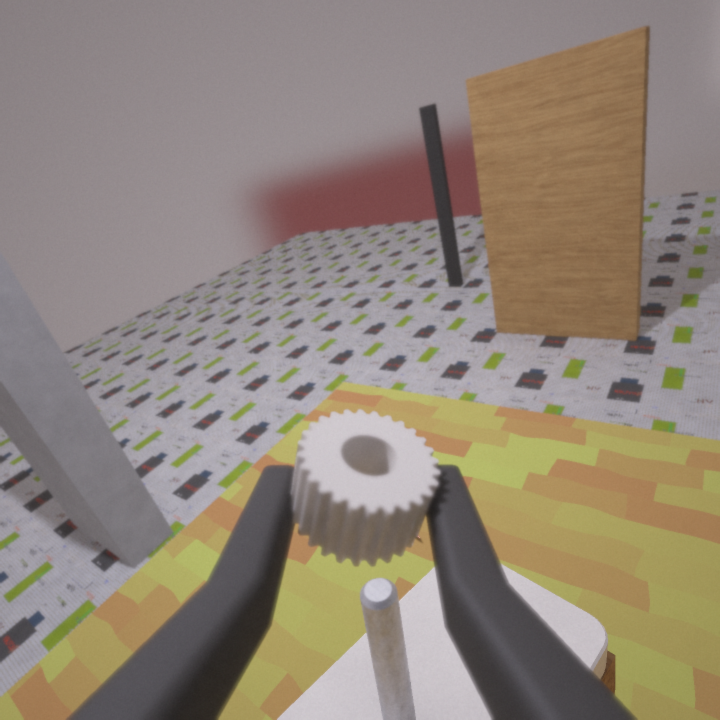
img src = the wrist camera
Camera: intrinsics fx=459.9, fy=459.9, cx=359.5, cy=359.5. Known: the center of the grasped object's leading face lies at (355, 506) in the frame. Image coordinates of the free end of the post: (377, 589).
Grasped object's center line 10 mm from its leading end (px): (366, 466)
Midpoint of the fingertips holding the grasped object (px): (361, 488)
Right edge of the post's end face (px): (391, 586)
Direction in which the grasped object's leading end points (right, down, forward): [-0.19, 0.84, 0.51]
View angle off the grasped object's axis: 42°
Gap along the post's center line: 25.4 mm
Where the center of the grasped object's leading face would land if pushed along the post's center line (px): (373, 607)
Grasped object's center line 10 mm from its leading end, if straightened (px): (347, 460)
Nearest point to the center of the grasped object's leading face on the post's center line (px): (361, 491)
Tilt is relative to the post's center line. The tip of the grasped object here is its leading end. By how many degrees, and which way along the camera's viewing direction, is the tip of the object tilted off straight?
12° away from the camera
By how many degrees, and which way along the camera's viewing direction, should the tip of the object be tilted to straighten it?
12° toward the camera
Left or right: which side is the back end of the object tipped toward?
Right
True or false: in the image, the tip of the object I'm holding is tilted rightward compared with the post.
False
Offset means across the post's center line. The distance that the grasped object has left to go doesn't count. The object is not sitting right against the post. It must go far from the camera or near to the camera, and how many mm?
Far from the camera, by 4.0 mm.
